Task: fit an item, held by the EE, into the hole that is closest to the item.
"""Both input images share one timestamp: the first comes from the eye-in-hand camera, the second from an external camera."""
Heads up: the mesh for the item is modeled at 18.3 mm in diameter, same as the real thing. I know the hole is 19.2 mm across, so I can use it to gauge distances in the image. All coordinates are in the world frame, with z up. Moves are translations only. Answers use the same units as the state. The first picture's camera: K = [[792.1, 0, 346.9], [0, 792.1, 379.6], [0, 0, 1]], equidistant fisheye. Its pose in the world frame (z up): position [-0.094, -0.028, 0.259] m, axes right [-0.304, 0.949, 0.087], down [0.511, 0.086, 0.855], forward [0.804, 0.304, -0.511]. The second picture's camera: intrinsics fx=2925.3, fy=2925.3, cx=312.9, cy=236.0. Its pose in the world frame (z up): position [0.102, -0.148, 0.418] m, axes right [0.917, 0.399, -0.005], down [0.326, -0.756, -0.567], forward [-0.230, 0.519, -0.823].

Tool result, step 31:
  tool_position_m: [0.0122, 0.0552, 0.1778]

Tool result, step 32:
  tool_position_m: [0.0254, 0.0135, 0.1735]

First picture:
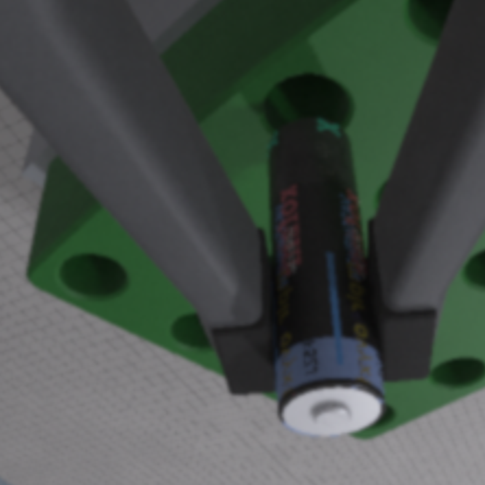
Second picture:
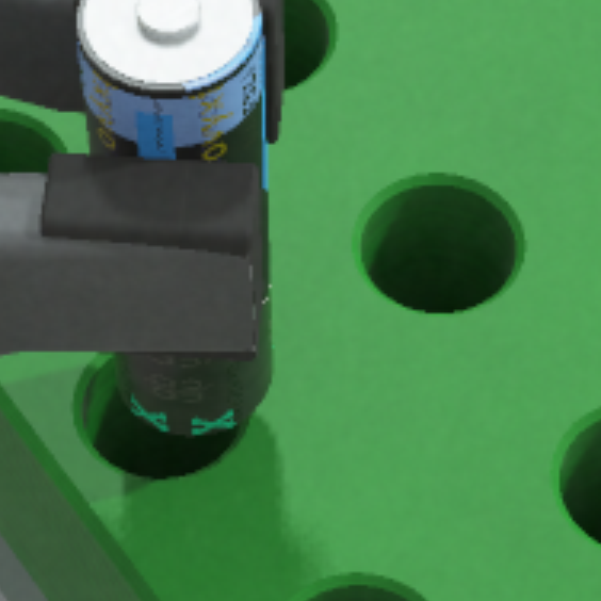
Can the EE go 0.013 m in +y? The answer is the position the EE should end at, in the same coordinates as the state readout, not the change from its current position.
[0.0254, 0.0265, 0.1735]

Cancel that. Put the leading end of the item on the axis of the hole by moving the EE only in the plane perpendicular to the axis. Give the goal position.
[0.0215, 0.0122, 0.1735]
